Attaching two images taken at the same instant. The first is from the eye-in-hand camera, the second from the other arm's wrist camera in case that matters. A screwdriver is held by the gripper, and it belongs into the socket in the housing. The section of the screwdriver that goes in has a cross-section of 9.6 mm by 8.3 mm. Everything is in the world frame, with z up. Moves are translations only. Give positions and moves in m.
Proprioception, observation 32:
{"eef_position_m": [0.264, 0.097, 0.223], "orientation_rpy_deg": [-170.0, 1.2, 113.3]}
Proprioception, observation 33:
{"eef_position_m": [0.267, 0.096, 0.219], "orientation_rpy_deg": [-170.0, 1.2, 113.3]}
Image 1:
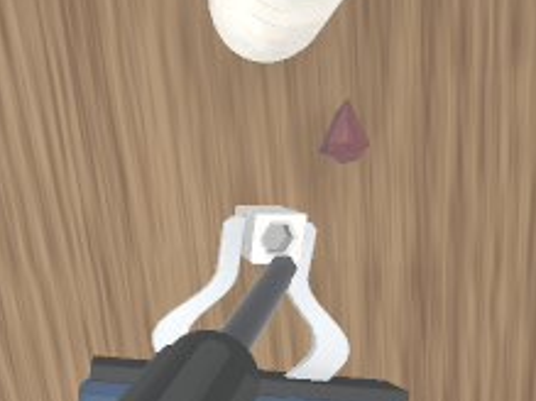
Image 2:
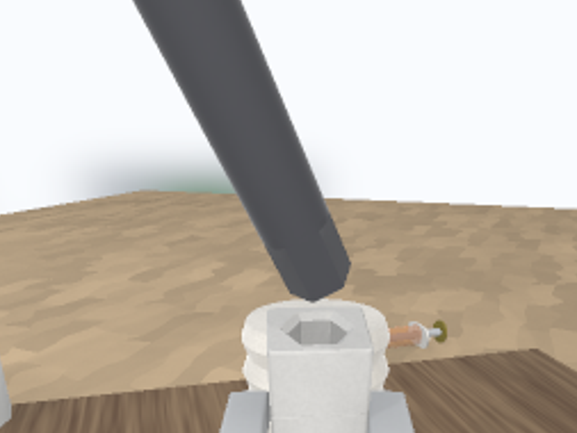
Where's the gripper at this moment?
[0.267, 0.096, 0.219]
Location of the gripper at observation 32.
[0.264, 0.097, 0.223]
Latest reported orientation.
[-170.0, 1.2, 113.3]
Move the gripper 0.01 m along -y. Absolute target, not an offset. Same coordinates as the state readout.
[0.267, 0.086, 0.219]
